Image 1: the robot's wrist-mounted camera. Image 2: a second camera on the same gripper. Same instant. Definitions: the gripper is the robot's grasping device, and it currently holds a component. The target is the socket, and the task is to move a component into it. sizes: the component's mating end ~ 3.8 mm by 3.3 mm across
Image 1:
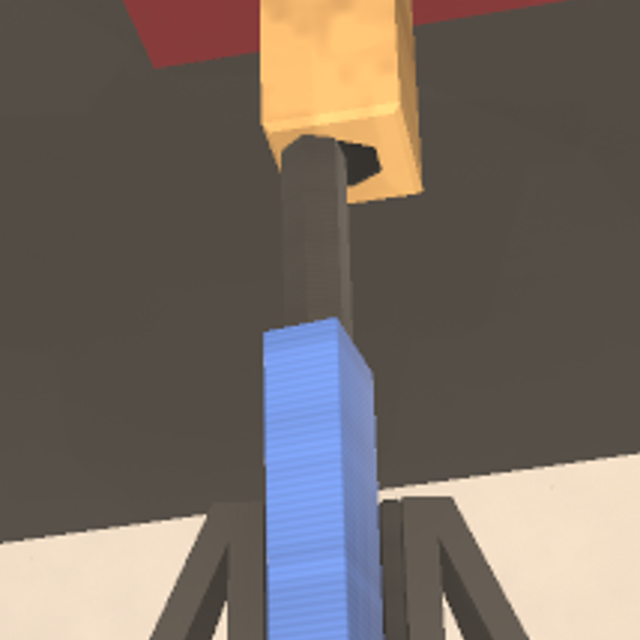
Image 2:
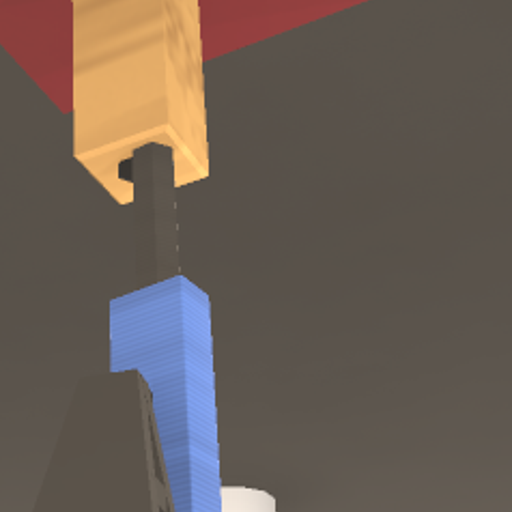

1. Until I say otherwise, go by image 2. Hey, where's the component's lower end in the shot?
[152, 155]
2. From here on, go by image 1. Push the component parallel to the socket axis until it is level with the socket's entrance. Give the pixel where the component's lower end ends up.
[313, 150]
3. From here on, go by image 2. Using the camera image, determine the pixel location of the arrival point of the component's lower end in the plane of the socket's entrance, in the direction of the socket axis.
[152, 153]
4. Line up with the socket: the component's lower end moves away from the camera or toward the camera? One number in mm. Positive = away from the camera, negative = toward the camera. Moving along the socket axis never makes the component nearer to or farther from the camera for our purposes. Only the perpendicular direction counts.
2.1
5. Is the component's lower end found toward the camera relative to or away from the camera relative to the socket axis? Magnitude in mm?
2.1 mm toward
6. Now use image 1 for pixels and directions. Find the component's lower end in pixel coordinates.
[313, 152]
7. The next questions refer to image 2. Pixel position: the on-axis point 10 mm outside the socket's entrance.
[146, 273]
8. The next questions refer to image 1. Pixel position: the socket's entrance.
[345, 164]
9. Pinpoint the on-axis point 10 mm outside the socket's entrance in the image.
[350, 310]
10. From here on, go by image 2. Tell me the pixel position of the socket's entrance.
[142, 169]
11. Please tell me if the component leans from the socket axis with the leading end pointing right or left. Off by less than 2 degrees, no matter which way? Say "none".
none
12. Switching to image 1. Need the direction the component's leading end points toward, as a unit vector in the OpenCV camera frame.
[-0.03, -0.93, 0.38]
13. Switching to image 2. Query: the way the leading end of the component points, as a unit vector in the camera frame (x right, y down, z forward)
[-0.03, -0.93, 0.37]
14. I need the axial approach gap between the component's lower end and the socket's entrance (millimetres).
0.2
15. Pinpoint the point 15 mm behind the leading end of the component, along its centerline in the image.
[159, 317]
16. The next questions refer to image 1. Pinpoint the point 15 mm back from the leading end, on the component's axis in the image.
[320, 379]
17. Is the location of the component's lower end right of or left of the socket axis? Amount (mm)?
1.8 mm left
